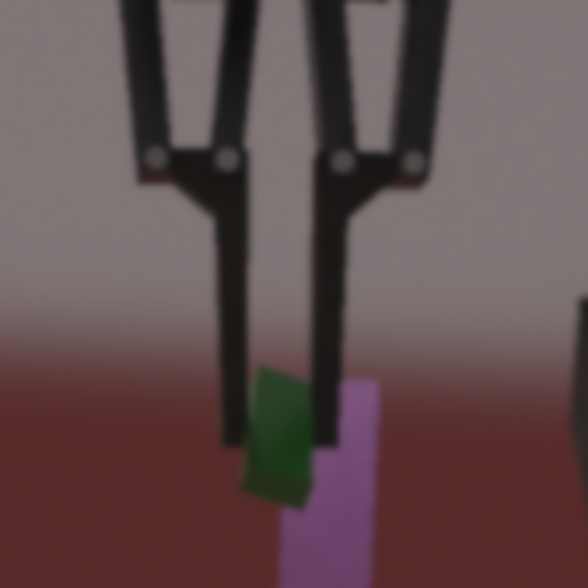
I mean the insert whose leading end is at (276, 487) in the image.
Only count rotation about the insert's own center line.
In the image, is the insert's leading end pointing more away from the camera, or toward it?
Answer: Toward
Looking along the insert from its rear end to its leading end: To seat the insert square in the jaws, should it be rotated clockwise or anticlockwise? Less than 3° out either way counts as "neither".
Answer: Clockwise
